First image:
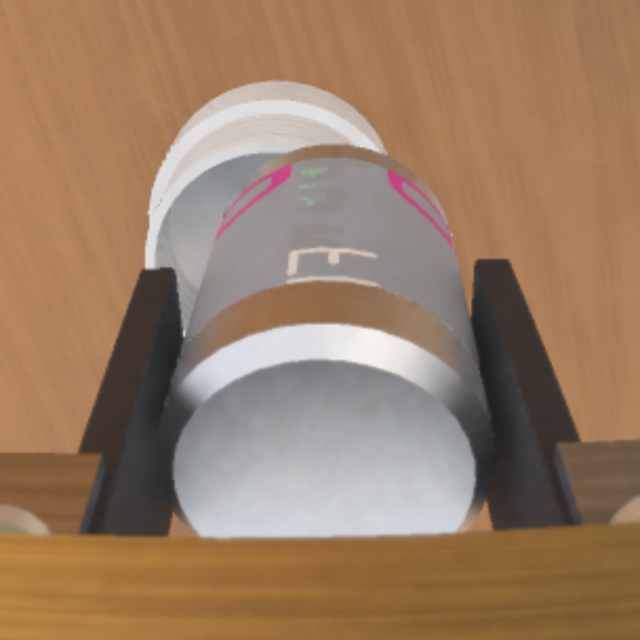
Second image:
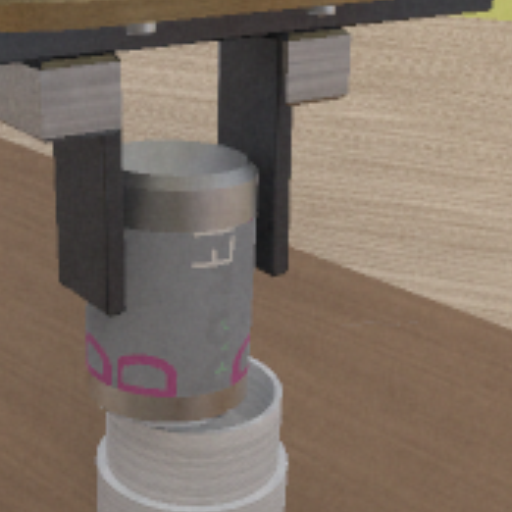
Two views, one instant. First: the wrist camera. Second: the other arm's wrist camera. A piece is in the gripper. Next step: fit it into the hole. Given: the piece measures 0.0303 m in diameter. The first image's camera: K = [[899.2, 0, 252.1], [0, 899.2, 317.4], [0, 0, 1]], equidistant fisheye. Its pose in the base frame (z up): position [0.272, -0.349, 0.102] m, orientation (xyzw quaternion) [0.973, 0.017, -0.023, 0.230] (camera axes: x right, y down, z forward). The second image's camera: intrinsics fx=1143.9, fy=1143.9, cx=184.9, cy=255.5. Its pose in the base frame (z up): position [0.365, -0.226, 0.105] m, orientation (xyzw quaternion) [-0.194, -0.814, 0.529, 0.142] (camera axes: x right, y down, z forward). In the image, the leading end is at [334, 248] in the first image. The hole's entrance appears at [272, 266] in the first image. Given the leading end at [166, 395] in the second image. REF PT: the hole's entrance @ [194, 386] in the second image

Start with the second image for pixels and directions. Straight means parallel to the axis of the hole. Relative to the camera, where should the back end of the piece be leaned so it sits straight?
Toward the camera
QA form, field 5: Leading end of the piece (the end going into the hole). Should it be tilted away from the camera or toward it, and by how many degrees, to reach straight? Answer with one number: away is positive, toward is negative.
5°
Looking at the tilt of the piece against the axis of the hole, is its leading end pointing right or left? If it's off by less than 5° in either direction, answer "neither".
neither
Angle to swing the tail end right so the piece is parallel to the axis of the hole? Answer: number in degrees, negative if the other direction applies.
0
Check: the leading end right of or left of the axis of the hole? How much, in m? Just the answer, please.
0.0053 m left
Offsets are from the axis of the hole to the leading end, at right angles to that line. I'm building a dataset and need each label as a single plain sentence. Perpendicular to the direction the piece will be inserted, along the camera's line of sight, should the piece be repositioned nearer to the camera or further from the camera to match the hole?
It should be repositioned further from the camera.
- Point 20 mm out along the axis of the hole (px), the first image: [266, 335]
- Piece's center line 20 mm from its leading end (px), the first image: [331, 328]
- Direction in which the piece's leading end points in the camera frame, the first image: [0.10, -0.51, 0.86]
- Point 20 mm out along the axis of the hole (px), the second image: [197, 294]
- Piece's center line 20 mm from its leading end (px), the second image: [169, 296]
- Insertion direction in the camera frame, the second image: [-0.03, 0.92, 0.40]
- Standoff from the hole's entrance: 0.0022 m
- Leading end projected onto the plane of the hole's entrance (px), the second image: [166, 405]
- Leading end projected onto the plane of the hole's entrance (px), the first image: [334, 242]
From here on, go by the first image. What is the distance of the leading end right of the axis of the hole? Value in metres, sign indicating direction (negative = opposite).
0.0083
